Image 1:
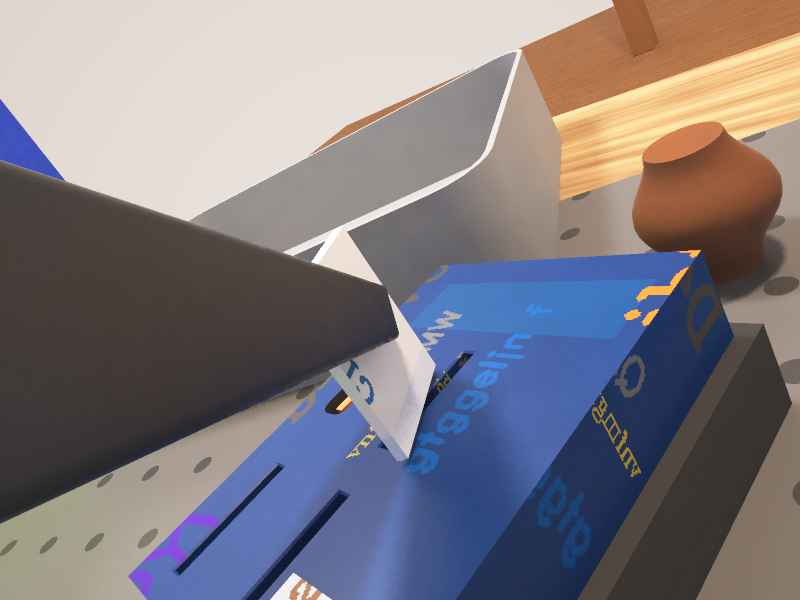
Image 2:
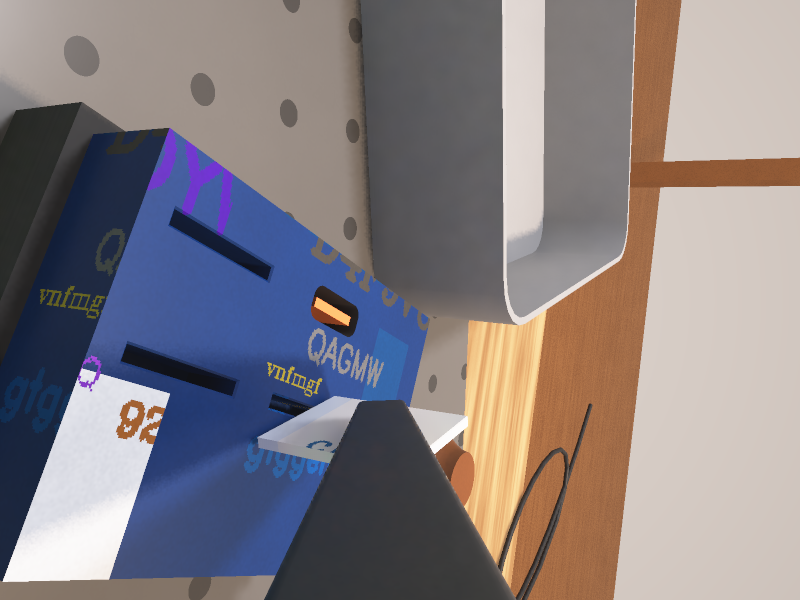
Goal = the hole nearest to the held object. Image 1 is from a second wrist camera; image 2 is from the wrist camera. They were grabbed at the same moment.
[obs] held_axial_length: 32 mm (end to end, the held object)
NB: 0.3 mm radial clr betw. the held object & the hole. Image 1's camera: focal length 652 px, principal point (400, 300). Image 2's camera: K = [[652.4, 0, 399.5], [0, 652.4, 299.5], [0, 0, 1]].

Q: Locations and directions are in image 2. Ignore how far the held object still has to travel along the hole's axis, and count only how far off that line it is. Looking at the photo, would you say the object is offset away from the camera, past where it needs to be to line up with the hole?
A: No
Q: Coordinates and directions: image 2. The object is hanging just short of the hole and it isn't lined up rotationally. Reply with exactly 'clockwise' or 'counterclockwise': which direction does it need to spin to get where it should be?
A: clockwise
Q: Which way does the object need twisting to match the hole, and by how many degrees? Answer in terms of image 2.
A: Clockwise, 31°
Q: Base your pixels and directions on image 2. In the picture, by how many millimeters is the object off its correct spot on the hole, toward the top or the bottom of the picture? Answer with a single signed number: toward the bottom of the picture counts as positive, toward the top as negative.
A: +1.7 mm
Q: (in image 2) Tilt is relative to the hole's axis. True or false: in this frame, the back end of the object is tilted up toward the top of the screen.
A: True
